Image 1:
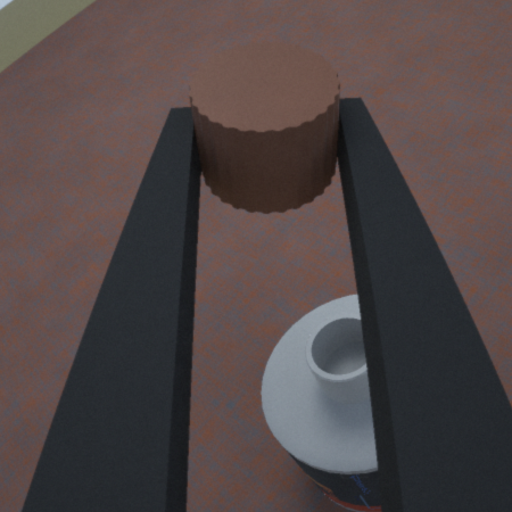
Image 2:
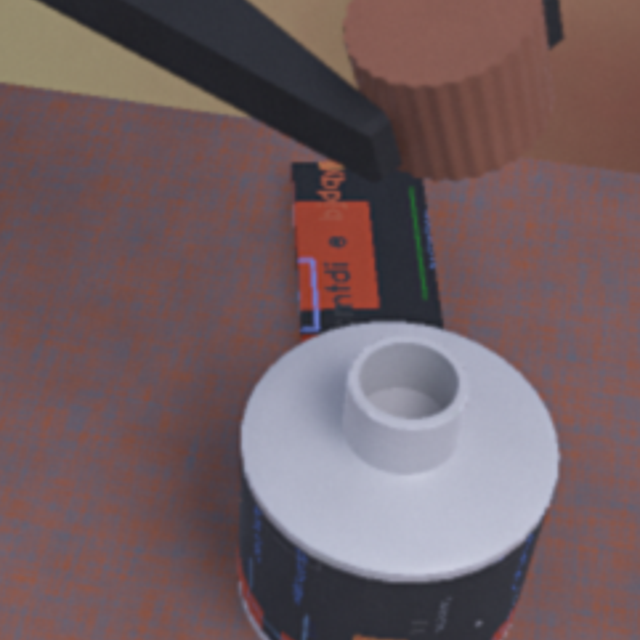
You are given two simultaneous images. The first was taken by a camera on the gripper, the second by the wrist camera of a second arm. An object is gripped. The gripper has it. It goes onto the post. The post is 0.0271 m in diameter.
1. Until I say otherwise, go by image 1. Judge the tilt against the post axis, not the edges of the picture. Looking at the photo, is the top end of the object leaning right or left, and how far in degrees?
Right, 15°
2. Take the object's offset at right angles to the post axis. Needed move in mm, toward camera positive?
2.6 mm
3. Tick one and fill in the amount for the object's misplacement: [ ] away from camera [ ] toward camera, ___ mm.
Away from camera, 2.6 mm
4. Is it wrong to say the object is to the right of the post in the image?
No
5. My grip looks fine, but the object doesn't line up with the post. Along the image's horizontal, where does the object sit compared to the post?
To the right of it.
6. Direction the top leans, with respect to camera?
Toward the camera.
